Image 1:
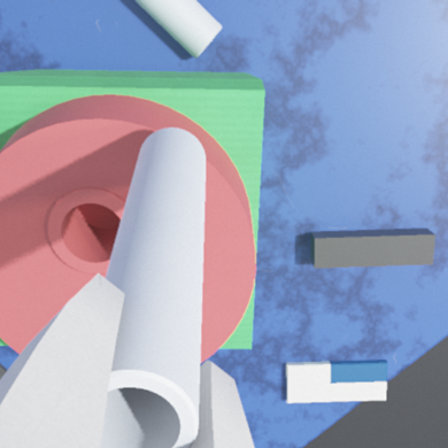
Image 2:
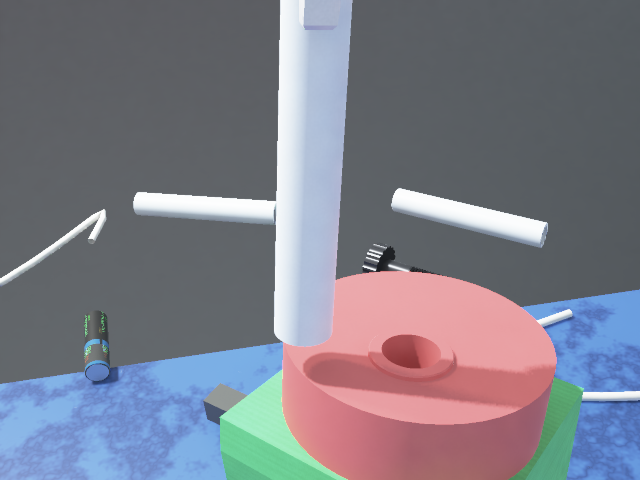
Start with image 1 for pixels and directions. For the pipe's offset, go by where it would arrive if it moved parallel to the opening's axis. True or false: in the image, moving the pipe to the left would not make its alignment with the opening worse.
True
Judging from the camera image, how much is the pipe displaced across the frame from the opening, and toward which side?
16.1 mm toward the right
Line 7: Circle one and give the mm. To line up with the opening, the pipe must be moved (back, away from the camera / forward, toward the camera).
Back, away from the camera, 32.0 mm
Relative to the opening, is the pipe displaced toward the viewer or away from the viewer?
Toward the viewer
